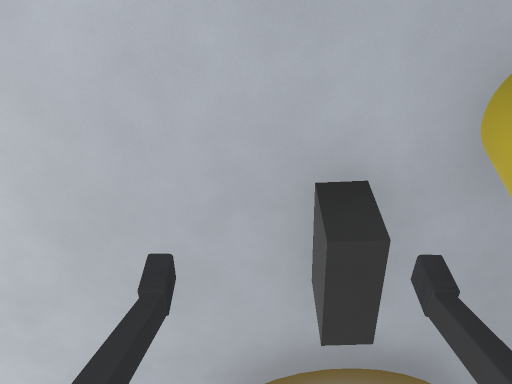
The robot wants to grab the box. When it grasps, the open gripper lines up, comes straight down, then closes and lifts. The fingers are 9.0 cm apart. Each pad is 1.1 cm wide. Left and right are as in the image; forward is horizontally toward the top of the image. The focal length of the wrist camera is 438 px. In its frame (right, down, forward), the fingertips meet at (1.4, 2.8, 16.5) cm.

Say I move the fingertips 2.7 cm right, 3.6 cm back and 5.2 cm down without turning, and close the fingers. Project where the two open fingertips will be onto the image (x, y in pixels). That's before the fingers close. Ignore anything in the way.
(248, 245) and (421, 246)

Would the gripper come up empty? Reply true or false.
false
